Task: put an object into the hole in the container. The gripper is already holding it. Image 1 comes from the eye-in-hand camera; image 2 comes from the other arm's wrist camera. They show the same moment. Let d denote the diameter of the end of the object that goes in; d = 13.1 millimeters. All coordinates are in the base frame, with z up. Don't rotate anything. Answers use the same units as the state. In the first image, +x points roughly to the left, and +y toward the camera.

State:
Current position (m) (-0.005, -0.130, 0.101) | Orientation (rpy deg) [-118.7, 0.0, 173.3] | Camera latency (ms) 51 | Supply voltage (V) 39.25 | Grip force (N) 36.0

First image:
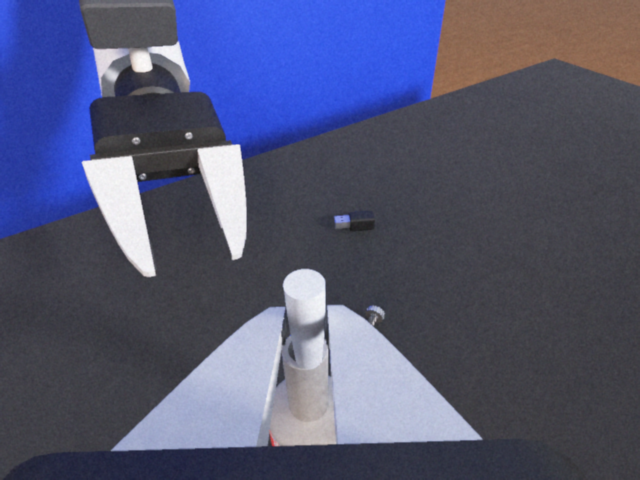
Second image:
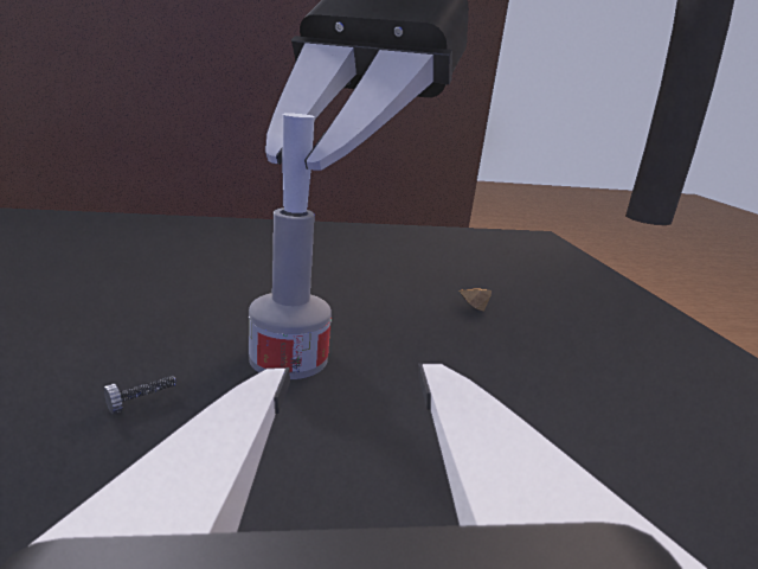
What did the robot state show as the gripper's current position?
(-0.005, -0.130, 0.101)
